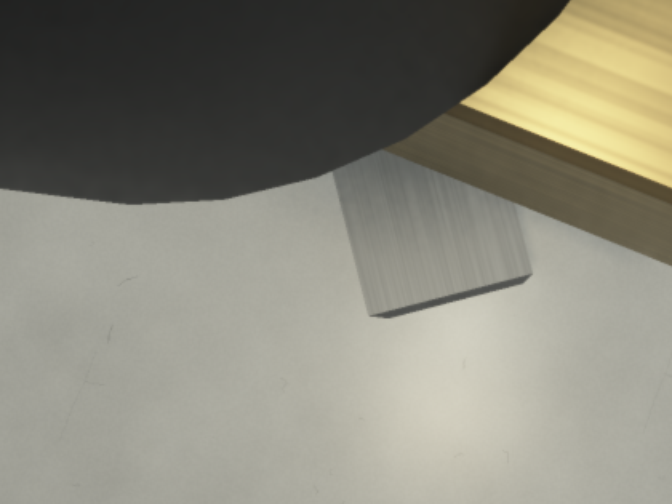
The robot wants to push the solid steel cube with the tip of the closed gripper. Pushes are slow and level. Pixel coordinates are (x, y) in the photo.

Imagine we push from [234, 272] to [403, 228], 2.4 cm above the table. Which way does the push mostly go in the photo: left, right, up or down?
right

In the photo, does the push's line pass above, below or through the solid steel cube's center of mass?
Through it

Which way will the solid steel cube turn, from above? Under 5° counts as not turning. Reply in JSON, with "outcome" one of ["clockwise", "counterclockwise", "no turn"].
{"outcome": "no turn"}
